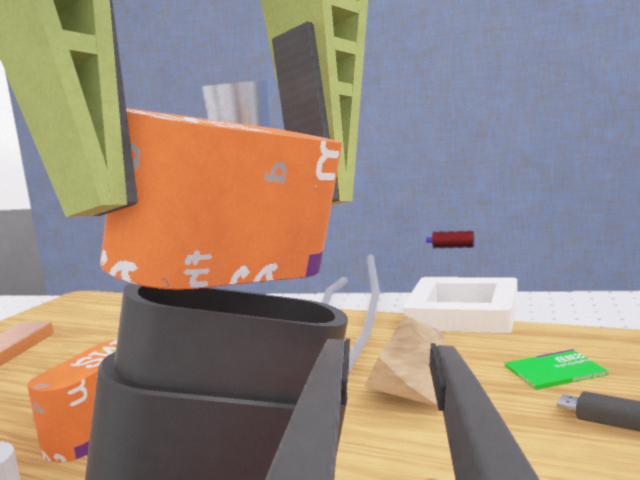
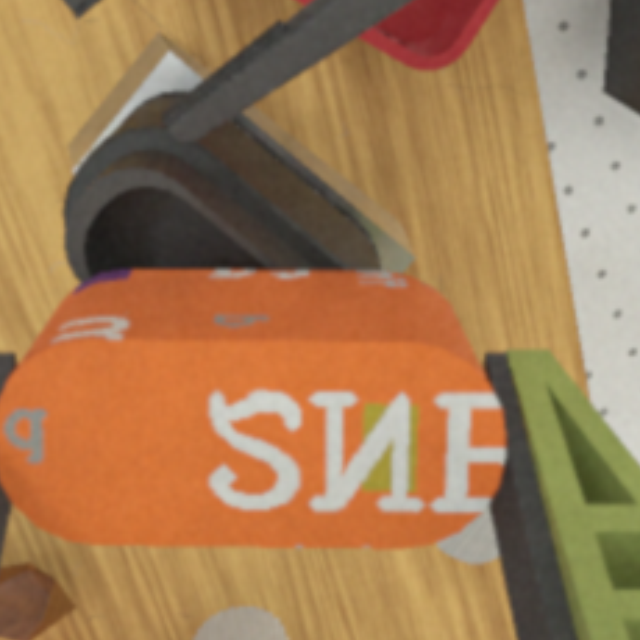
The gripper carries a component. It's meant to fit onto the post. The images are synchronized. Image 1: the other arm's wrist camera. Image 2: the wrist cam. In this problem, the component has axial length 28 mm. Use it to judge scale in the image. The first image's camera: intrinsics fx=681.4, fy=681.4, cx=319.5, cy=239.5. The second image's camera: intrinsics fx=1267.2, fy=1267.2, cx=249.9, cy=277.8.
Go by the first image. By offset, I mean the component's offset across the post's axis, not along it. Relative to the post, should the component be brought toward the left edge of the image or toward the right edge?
It should be brought toward the right edge.

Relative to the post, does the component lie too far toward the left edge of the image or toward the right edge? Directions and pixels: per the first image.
It lies too far toward the left edge.
